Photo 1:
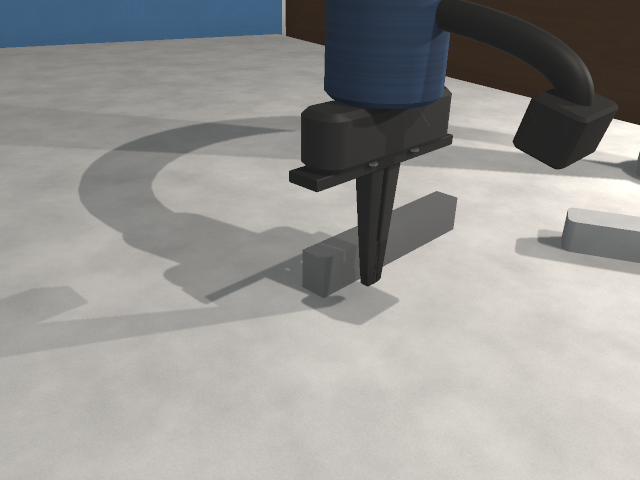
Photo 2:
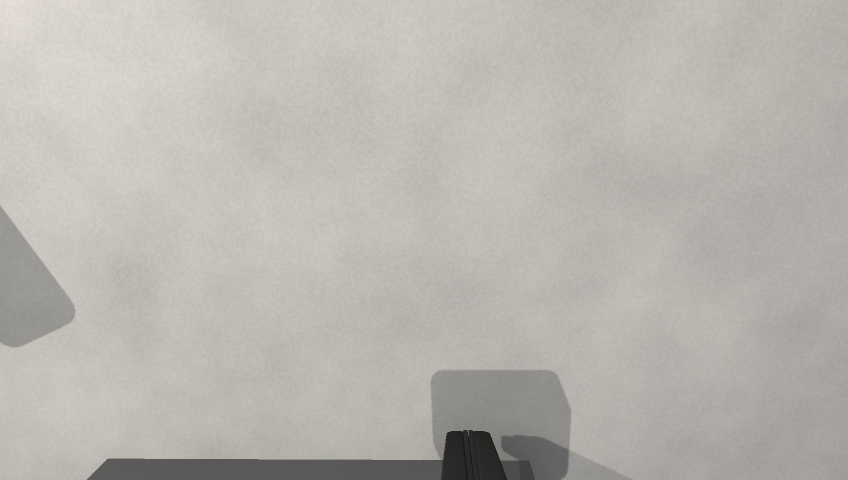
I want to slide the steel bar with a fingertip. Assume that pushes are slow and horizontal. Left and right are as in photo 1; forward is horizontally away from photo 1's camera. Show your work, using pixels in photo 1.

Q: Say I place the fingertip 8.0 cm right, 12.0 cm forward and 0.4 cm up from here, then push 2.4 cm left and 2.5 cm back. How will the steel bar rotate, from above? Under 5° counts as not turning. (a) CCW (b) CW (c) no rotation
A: Center of mass: [386, 238]
Path: [463, 200] to [437, 212]
The line of the push goes through the center of mass.
That leaves almost no lever to turn it.
Answer: c
